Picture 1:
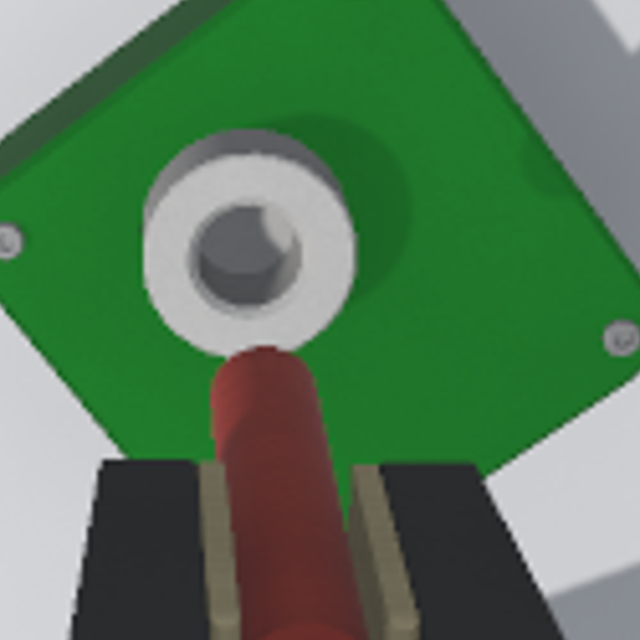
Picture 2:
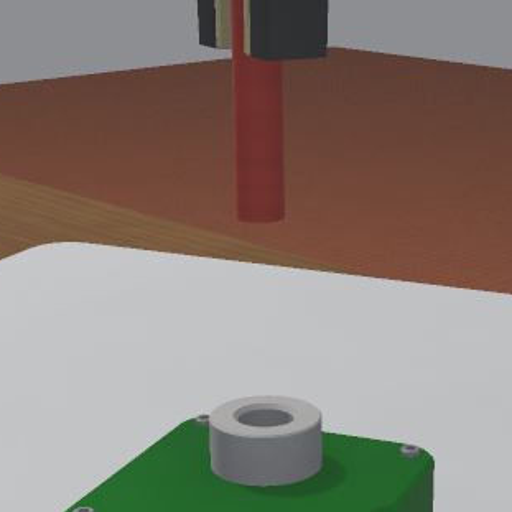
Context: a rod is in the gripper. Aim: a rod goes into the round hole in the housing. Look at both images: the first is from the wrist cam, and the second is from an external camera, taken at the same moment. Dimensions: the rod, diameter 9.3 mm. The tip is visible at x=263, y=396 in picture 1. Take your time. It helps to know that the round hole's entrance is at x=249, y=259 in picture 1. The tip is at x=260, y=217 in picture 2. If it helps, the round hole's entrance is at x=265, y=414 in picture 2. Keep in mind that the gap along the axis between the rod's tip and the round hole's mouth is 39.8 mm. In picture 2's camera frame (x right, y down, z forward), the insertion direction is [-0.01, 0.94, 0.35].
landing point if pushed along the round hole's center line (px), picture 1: x=242, y=258

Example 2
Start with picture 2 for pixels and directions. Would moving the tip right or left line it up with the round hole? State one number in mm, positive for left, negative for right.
-0.3

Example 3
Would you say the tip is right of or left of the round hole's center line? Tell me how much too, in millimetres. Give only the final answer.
0.3 mm left
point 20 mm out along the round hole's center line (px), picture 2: x=263, y=318
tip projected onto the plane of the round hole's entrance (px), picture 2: x=264, y=413
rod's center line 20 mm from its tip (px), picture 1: x=277, y=486
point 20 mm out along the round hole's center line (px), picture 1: x=260, y=322
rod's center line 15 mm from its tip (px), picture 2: x=259, y=137
